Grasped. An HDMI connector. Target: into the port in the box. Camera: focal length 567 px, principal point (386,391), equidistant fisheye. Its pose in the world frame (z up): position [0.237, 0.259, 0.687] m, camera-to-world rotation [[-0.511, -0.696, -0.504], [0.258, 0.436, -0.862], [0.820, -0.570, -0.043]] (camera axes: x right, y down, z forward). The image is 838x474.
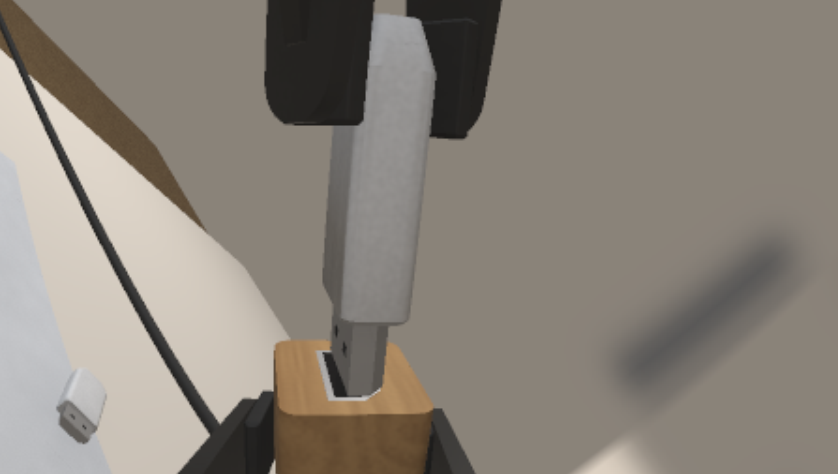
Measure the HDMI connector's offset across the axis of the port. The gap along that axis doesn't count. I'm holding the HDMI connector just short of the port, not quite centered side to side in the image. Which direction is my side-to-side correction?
Leftward.

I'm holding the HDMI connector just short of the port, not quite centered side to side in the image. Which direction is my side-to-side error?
Rightward.

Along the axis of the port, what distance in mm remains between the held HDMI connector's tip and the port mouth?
3 mm

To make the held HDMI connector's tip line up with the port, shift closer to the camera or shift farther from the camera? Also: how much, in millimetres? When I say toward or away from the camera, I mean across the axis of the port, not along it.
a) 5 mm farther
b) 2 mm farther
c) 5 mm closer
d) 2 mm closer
a

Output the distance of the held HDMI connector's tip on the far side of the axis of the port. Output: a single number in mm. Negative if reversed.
-5

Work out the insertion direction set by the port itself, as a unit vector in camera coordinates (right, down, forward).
[-0.09, 0.90, 0.43]

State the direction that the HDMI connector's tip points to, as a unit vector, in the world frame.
[-0.79, 0.00, -0.61]

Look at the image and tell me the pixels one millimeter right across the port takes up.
7.4

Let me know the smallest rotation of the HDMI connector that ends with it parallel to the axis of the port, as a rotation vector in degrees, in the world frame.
[0, 0, 0]

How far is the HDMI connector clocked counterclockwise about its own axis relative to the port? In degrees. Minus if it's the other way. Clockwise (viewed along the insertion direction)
2

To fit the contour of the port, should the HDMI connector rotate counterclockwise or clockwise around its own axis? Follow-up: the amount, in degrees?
Clockwise, 2°

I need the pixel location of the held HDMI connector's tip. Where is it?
(356,371)

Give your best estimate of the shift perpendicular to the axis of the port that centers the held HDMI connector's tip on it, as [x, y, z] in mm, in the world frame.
[-0.1, -5.6, 0.1]

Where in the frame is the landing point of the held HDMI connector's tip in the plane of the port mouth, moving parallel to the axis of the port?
(354,391)

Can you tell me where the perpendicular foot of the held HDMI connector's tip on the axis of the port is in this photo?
(348,354)

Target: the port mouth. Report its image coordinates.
(347,373)
